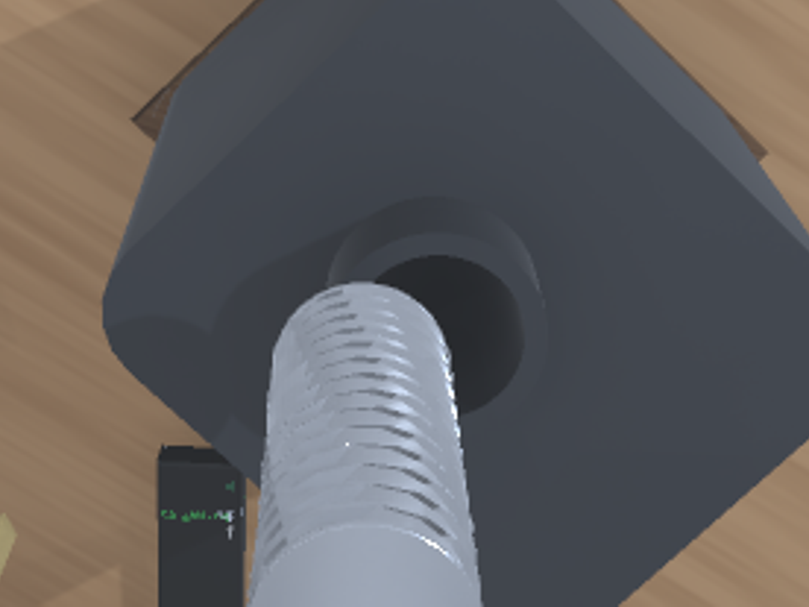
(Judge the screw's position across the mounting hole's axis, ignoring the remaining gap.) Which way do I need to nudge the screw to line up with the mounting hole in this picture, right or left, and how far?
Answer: Right, 8.7 mm
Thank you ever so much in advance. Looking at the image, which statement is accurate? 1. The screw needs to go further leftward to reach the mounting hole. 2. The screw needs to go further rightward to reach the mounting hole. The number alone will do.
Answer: 2
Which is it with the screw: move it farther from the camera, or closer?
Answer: Move it farther from the camera, 1.5 mm.
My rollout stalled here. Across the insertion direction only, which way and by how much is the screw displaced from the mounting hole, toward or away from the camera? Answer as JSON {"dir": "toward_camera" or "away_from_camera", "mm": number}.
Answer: {"dir": "toward_camera", "mm": 1.5}
